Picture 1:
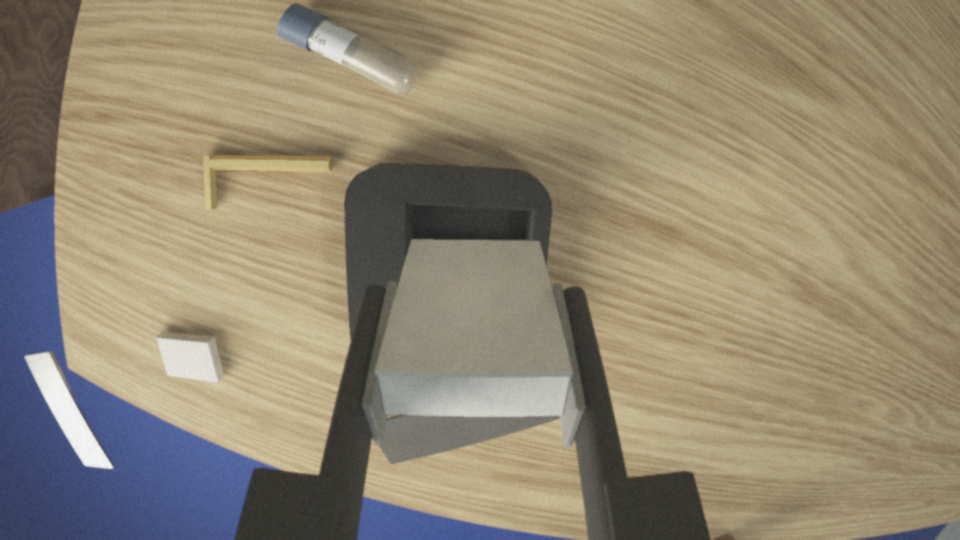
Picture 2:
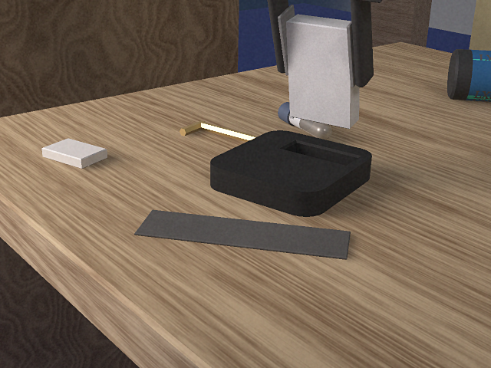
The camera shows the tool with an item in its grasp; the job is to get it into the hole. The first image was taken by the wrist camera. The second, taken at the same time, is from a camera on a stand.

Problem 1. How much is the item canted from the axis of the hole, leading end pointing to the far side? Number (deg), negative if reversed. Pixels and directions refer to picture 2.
9.4
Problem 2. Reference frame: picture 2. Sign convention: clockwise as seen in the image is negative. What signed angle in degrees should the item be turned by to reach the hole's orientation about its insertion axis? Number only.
-2.6
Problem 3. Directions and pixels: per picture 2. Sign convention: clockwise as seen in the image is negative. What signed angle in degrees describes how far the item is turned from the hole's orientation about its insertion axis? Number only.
2.6
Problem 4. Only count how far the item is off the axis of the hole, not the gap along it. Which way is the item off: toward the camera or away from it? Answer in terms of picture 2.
Toward the camera, 3.1 mm.
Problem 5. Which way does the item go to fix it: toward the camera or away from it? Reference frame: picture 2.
Away from the camera, 3.1 mm.
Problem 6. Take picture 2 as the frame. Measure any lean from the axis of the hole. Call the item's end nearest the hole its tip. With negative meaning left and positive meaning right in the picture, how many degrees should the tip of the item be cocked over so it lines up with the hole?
-4.3°
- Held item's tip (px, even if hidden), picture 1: [475, 257]
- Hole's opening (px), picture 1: [469, 231]
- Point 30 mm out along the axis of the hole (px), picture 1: [467, 258]
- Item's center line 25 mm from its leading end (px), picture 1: [474, 304]
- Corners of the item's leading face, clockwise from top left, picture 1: [414, 240], [536, 241], [534, 274], [416, 272]
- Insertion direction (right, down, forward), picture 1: [0.00, -0.33, 0.94]
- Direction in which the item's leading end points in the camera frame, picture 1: [0.00, -0.50, 0.87]
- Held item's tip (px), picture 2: [324, 118]
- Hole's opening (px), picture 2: [319, 152]
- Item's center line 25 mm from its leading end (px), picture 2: [323, 78]
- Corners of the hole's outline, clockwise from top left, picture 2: [282, 148], [296, 140], [358, 156], [345, 164]
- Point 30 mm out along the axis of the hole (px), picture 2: [323, 102]
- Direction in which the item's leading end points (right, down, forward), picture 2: [0.07, 0.84, 0.53]
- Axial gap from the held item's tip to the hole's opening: 21.6 mm
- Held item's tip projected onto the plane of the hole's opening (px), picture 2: [321, 154]
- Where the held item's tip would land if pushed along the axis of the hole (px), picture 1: [475, 238]
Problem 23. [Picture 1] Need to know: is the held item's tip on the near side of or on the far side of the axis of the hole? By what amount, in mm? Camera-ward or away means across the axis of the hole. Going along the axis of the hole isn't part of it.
Far side, 2.3 mm
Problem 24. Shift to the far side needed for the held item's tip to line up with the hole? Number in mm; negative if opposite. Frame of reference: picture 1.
-2.3
